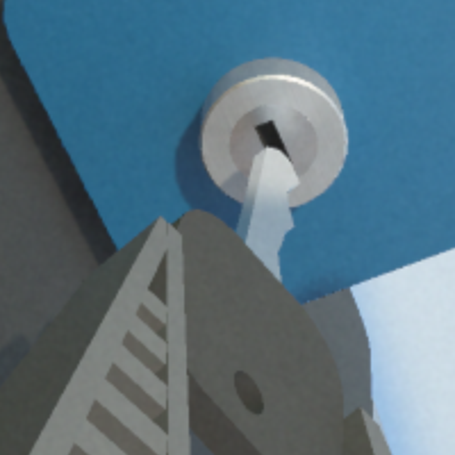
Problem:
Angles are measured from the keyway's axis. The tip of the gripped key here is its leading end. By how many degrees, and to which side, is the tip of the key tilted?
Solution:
6.7° to the right

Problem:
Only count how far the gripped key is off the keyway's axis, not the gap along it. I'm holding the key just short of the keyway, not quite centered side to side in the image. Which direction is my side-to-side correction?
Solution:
Leftward.

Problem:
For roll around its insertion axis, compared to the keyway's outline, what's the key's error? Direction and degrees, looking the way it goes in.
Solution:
Counterclockwise 19.5°

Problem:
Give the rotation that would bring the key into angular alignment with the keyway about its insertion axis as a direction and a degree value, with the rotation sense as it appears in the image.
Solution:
clockwise 19.5 deg

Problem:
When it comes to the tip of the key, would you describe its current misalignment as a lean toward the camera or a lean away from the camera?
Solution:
Away

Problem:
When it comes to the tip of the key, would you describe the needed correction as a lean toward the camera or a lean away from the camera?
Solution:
Toward

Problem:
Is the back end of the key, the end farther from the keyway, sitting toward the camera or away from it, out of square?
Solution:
Toward the camera
